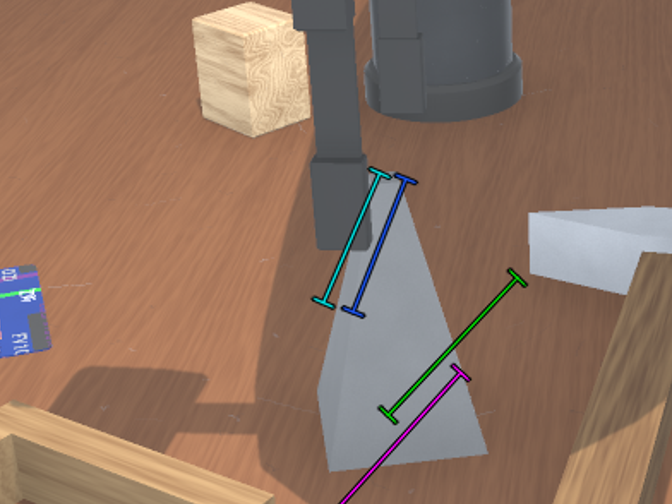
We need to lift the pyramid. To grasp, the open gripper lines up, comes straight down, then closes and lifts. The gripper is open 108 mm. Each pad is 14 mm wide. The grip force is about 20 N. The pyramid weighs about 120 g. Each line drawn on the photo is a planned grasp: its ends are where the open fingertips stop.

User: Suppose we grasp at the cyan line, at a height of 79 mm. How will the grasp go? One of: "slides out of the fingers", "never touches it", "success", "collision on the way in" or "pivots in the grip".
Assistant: success
